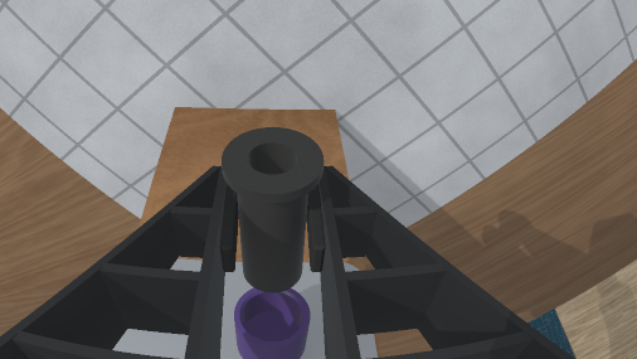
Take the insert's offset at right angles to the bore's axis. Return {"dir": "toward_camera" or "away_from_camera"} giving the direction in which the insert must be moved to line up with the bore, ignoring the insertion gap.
{"dir": "toward_camera"}
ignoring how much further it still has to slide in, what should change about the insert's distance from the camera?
make it closer
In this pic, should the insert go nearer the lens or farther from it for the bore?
Nearer
